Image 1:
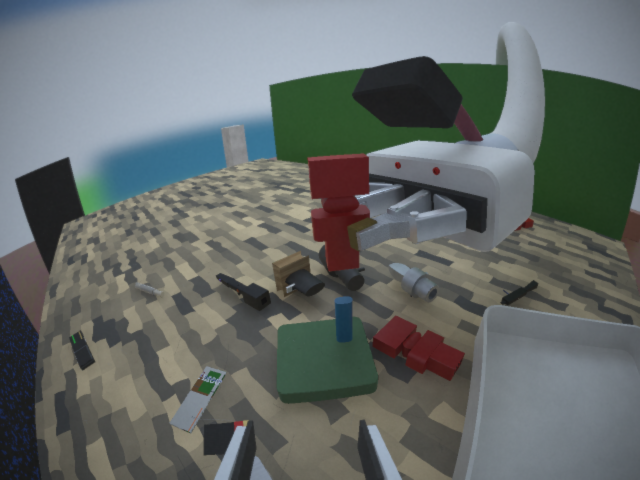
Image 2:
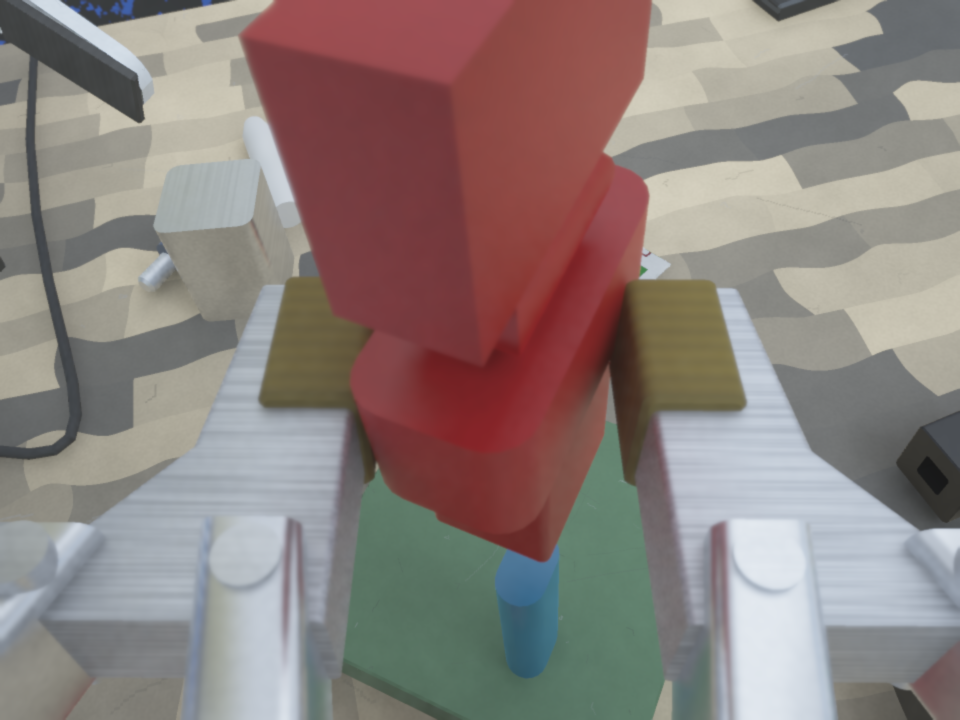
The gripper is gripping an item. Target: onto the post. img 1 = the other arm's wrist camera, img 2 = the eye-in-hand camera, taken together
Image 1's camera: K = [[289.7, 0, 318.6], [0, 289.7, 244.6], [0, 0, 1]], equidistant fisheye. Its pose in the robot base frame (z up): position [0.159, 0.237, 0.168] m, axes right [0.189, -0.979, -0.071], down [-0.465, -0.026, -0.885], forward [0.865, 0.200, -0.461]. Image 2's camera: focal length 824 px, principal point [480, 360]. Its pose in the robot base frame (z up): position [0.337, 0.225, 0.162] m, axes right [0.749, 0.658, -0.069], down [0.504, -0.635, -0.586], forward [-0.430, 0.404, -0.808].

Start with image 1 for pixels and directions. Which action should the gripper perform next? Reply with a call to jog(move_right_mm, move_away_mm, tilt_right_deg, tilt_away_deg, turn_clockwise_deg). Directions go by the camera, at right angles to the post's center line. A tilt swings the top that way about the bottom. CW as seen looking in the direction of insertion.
jog(0.0, 0.0, 0, 0, 0)

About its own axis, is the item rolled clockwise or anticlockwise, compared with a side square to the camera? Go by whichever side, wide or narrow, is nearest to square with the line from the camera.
Anticlockwise

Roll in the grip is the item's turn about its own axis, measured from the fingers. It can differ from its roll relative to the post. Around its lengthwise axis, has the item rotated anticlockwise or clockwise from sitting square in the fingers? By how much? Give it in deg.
25° clockwise
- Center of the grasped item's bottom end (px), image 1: [342, 264]
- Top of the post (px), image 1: [343, 300]
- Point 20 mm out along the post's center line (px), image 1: [342, 274]
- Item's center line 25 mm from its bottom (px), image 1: [340, 225]
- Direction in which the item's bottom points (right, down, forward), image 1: [0.07, 0.88, 0.46]
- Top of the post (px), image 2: [527, 566]
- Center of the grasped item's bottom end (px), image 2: [521, 473]
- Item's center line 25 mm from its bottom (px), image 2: [514, 343]
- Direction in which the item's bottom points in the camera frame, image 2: [0.07, 0.58, 0.81]
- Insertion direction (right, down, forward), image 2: [0.07, 0.59, 0.81]
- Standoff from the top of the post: 27.8 mm
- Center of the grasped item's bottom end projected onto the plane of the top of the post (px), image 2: [527, 566]
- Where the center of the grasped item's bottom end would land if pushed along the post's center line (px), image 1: [343, 300]

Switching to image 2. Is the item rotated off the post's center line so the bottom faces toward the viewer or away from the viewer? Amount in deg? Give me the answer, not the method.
0°
